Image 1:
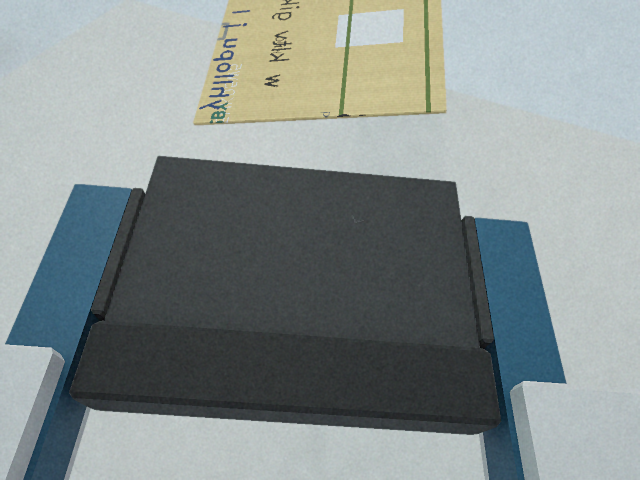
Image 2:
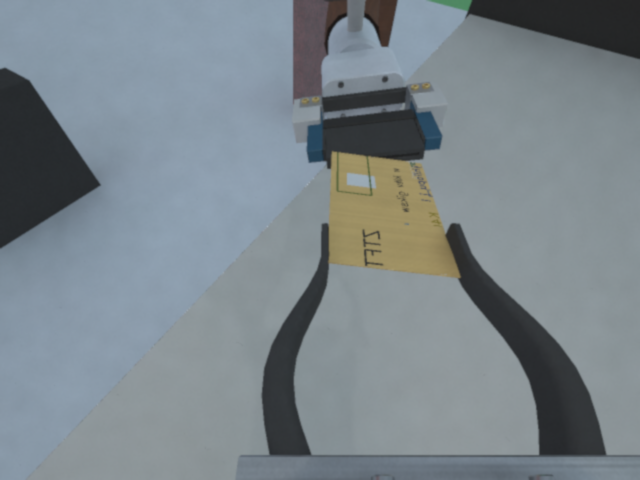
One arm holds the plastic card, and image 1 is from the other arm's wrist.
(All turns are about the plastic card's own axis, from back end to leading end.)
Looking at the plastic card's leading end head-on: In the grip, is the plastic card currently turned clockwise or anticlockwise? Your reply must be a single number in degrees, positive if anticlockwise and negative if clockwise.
+6.7
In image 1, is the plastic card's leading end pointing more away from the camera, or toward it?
Toward
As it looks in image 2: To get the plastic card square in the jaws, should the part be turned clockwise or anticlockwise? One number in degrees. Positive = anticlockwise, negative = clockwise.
+6.7
